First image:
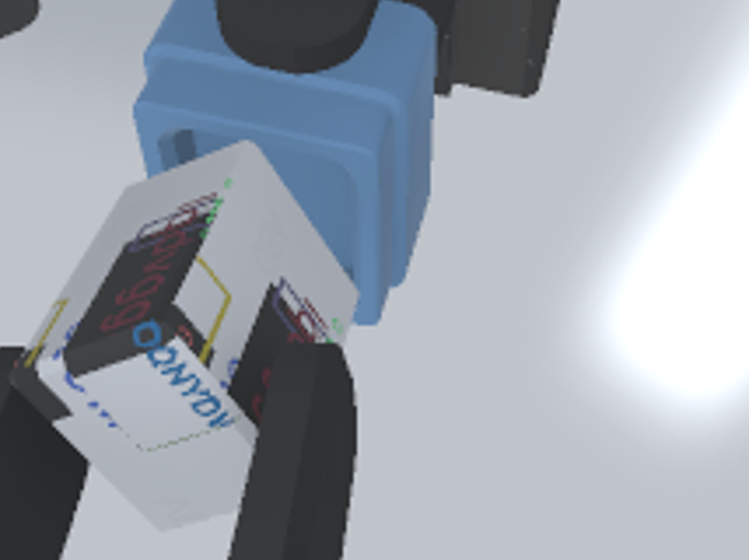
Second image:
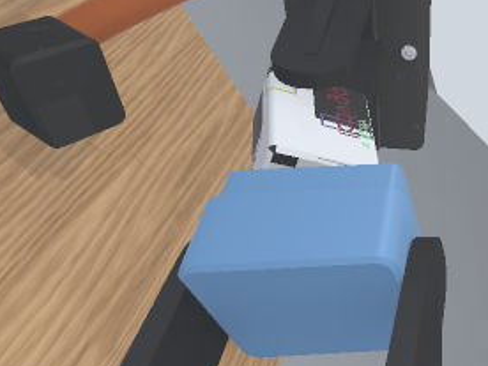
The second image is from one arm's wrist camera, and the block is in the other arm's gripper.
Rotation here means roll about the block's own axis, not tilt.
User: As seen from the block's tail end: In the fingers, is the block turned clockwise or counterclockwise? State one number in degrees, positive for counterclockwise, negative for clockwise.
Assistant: 21.4
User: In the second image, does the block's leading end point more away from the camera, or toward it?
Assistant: toward
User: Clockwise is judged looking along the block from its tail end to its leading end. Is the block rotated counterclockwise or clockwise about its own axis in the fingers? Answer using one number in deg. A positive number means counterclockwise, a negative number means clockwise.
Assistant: 21.4
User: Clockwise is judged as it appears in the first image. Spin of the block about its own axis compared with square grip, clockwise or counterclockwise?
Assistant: counterclockwise
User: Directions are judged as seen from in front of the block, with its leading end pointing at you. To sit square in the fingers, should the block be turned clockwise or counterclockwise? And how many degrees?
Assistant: 21.4° counterclockwise
